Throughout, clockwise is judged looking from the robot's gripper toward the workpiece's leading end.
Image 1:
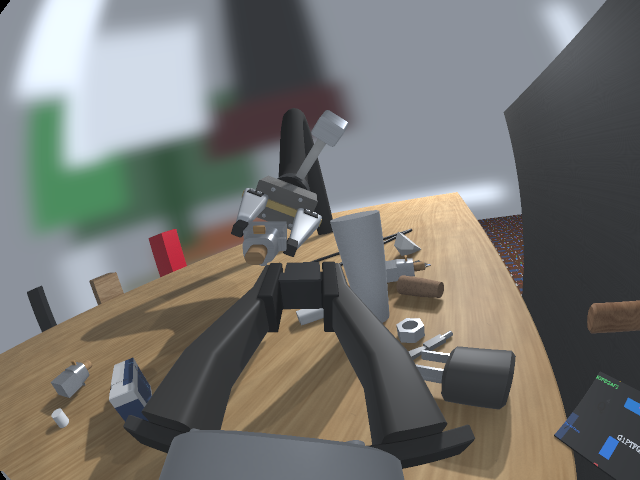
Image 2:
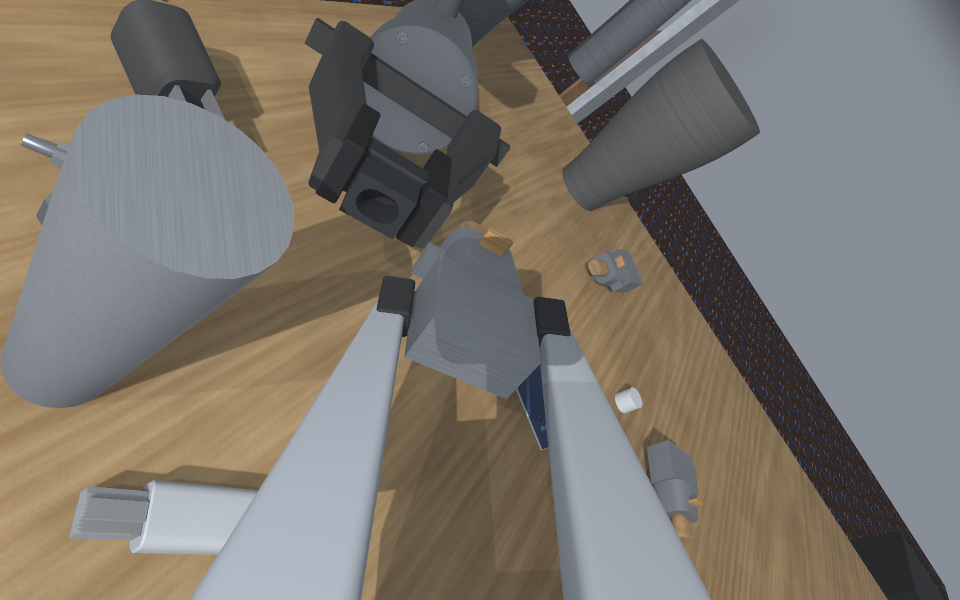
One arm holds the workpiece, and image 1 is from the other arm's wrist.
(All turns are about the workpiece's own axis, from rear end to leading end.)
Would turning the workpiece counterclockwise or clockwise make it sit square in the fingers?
Counterclockwise
